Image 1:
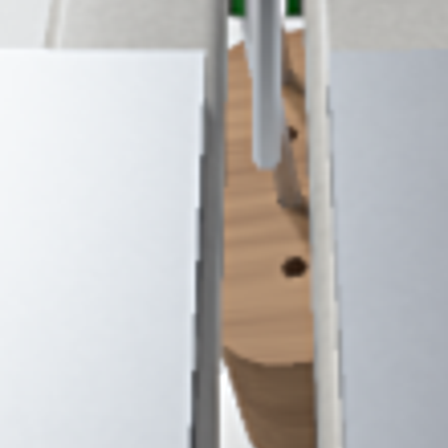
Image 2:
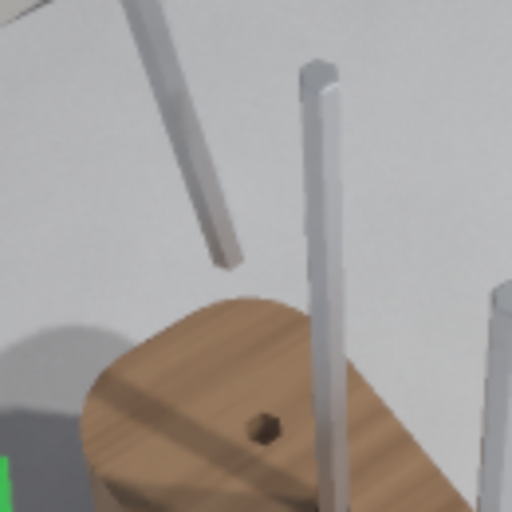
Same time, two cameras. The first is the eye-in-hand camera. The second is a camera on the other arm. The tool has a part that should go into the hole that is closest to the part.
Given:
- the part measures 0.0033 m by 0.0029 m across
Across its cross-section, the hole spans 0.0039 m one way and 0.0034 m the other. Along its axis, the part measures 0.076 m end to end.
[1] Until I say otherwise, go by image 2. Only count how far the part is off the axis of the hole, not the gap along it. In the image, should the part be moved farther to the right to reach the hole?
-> Yes

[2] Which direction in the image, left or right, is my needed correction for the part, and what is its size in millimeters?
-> Right, 2 mm

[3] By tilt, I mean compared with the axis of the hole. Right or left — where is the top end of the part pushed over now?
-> It is pushed over to the left.

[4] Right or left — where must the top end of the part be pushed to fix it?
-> It must be pushed to the right.

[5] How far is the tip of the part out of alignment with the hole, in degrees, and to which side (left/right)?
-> 6 degrees, right

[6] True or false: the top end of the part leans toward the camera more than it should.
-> True

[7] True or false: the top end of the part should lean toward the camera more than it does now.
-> False

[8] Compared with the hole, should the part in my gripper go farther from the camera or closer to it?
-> It should go closer to the camera.
